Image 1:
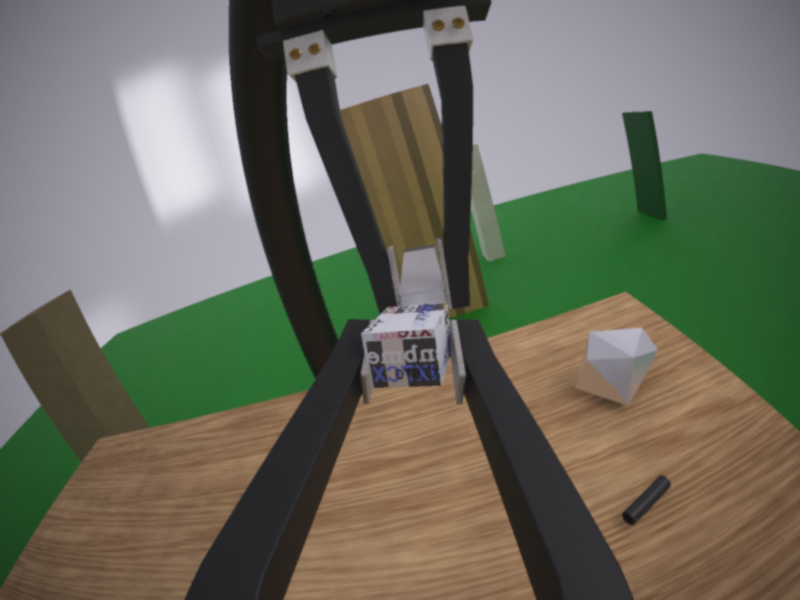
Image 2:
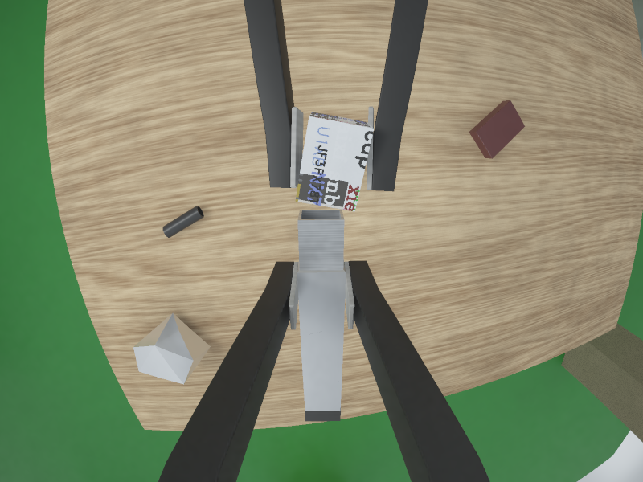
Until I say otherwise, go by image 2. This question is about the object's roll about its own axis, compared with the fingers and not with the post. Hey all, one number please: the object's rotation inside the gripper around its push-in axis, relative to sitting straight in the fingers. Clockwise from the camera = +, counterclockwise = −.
-8°
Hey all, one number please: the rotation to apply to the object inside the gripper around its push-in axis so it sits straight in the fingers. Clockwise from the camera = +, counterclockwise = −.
8°
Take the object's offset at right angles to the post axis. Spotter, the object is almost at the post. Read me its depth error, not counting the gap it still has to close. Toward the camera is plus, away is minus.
+2.9 mm
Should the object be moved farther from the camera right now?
Yes
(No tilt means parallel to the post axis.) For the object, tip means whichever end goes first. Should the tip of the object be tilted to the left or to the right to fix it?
The tip should be tilted to the right.
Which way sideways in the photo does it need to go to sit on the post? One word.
left
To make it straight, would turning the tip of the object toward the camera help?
Yes
